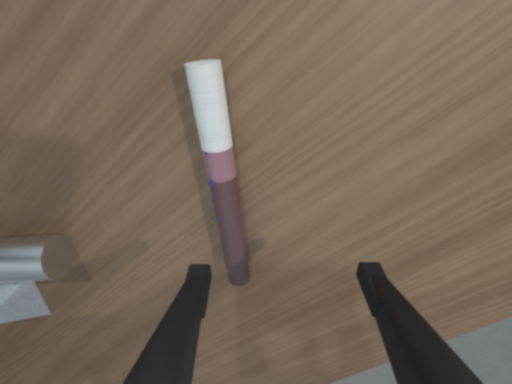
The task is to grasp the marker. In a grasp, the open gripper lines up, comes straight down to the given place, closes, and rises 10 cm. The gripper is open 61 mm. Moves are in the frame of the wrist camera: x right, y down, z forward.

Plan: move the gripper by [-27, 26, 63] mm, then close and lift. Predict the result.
The fingers miss it, and close on air.
